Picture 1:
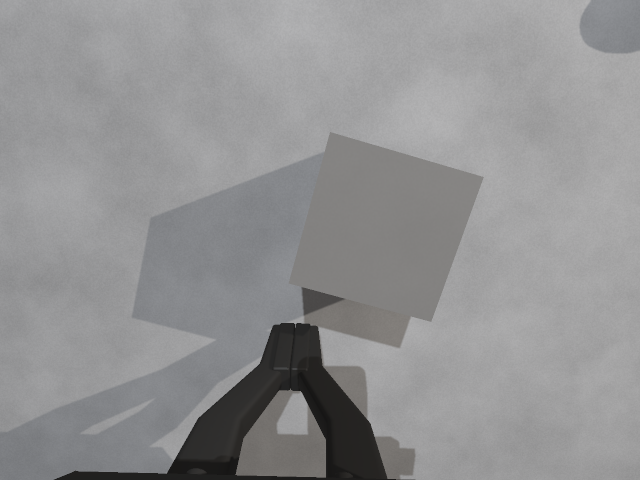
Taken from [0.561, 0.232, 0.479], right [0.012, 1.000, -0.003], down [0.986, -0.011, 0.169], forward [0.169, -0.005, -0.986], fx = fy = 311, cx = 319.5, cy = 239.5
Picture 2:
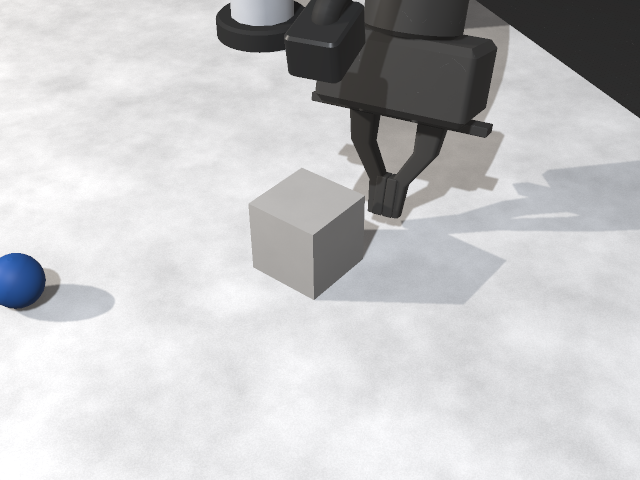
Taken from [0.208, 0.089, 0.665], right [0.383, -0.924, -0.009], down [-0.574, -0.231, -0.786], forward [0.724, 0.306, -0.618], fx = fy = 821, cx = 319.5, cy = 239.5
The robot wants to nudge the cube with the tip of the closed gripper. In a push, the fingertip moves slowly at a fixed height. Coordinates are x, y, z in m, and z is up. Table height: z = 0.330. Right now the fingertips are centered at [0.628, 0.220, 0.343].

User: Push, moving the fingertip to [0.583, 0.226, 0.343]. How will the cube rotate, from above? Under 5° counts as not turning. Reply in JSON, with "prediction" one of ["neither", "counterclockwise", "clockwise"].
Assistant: {"prediction": "clockwise"}

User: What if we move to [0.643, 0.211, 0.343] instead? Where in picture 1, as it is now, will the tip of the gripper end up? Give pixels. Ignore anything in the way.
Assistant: [278, 362]
